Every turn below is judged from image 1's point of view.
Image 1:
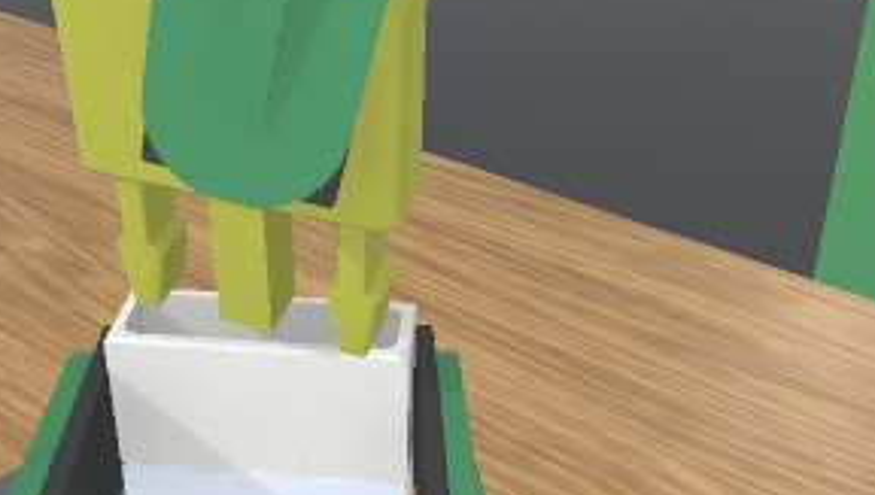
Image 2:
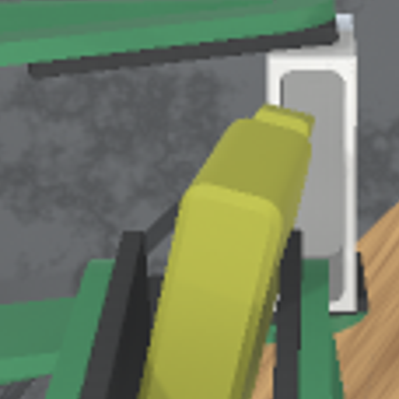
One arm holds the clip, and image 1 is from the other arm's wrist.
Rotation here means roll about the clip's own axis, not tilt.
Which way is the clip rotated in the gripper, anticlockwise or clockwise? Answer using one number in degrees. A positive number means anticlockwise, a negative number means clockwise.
-13.4
